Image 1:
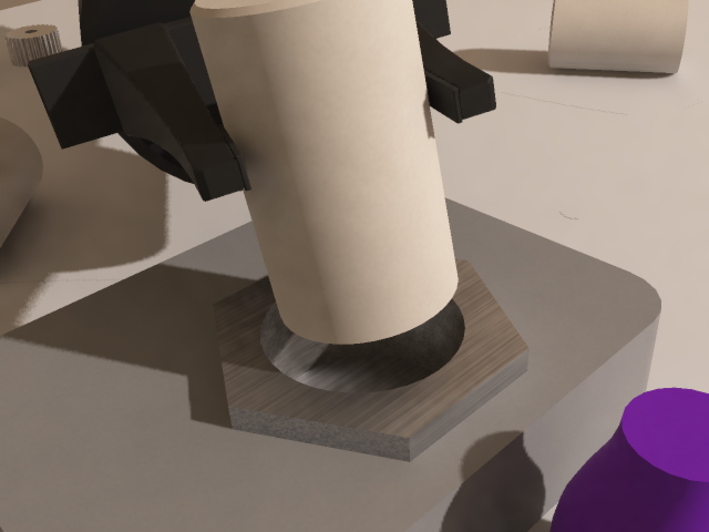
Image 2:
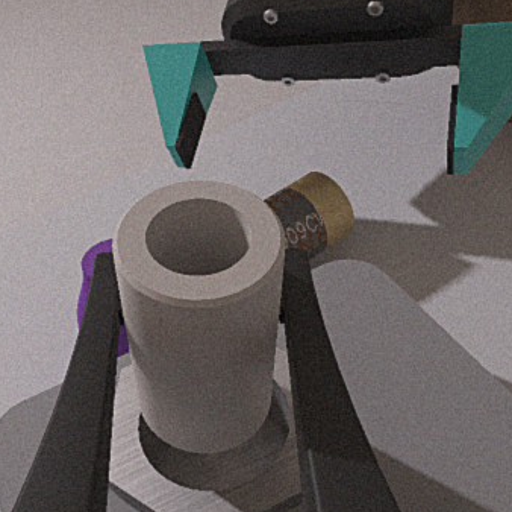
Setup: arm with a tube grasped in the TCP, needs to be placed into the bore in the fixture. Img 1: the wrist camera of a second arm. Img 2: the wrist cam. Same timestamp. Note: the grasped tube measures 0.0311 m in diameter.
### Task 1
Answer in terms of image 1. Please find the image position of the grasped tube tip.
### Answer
(367, 289)
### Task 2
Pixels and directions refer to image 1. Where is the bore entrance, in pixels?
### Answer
(362, 324)
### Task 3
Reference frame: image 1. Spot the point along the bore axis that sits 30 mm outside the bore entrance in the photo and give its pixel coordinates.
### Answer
(353, 173)
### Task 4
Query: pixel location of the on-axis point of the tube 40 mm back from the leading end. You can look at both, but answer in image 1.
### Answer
(315, 63)
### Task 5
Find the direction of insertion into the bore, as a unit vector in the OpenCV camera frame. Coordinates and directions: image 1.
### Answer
[0.05, 0.85, 0.53]
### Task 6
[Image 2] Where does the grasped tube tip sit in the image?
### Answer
(204, 389)
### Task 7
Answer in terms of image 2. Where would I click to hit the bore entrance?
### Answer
(212, 418)
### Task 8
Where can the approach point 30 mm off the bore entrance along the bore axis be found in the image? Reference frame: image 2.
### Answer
(192, 336)
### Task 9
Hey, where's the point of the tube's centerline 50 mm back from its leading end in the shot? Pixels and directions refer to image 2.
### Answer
(198, 243)
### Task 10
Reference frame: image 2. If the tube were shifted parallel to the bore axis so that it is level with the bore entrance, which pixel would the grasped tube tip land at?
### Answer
(209, 411)
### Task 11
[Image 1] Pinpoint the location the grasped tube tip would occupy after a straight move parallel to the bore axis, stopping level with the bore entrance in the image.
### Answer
(369, 330)
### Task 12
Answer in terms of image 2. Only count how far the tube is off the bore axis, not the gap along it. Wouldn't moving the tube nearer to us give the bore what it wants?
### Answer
Yes
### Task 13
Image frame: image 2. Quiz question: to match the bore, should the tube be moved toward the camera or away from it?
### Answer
Toward it
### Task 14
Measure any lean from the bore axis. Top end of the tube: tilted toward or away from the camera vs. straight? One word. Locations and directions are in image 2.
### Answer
toward
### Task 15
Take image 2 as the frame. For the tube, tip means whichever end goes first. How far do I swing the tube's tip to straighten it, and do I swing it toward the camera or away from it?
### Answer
7°, toward the camera
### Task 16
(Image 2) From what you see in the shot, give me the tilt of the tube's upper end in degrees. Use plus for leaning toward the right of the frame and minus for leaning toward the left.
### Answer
6°
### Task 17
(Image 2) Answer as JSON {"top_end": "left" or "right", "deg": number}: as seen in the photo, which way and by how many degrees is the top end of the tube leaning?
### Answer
{"top_end": "right", "deg": 6}
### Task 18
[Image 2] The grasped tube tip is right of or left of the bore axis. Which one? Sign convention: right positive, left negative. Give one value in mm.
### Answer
0
